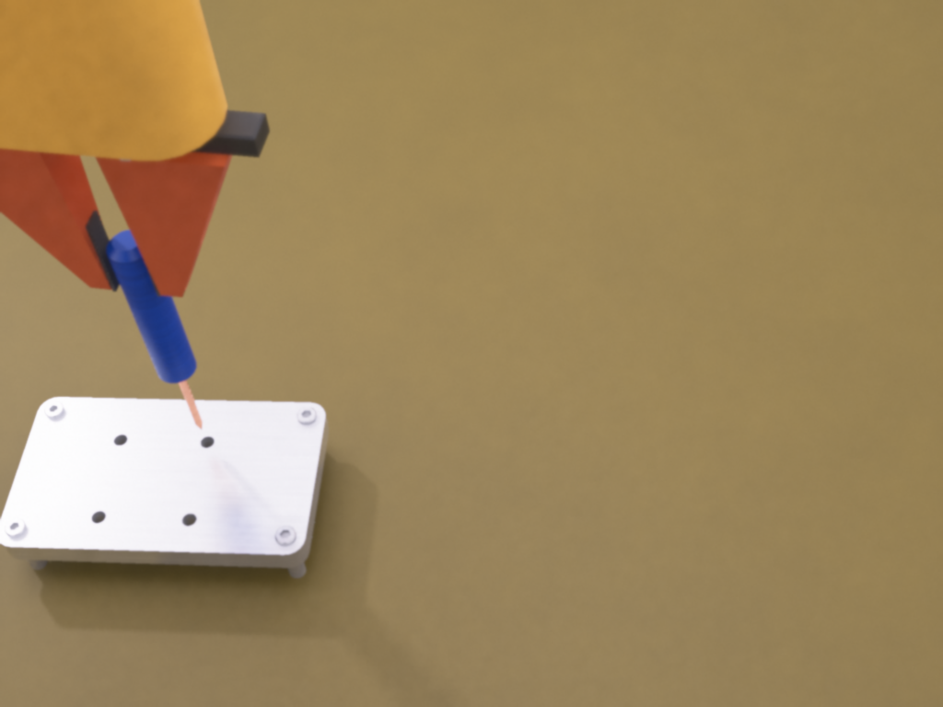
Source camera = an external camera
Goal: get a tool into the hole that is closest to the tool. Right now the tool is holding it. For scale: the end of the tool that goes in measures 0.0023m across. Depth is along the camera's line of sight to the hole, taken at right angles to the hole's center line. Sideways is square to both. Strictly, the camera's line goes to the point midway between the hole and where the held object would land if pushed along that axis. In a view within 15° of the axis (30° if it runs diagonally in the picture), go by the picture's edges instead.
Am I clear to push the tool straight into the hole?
Yes. It's lined up and straight, so guide it straight in.

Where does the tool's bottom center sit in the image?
[201, 429]

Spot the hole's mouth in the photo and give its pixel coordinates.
[207, 442]

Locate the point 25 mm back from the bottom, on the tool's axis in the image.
[181, 379]

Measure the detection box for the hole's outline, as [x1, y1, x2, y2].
[200, 436, 214, 448]

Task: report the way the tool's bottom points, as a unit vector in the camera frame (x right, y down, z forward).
[0.05, 0.62, 0.79]

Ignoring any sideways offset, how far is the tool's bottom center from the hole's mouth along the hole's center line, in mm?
7.4 mm

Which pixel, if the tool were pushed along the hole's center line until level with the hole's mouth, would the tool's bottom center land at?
[207, 443]

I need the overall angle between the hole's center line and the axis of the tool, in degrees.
0.0
